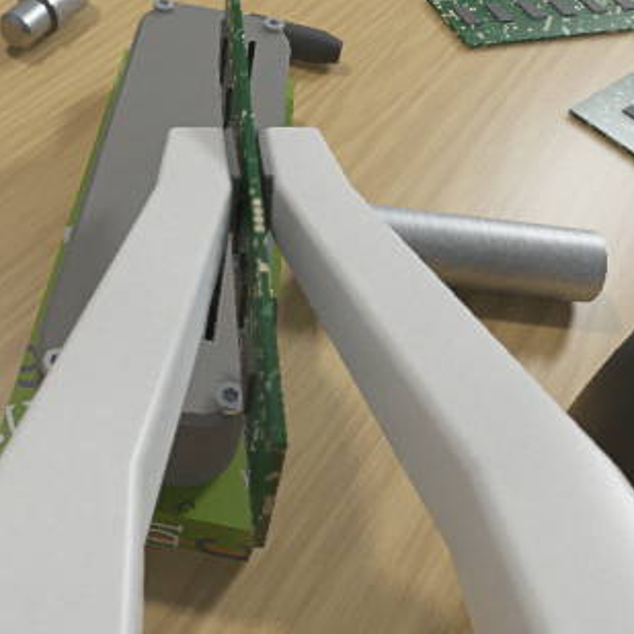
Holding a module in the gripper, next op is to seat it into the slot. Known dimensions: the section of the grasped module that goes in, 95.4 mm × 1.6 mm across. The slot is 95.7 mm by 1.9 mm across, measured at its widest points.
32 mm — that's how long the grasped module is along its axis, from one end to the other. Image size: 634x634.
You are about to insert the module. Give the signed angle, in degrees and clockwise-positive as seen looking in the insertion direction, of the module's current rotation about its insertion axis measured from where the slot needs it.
-9.5°
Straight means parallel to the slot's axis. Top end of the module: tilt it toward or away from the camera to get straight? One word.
away
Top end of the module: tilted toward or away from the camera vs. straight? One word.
toward
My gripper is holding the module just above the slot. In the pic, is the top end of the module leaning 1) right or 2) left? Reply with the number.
2
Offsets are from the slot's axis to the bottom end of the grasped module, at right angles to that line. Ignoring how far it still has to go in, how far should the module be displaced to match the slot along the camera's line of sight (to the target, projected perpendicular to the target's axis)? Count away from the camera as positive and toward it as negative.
+42 mm
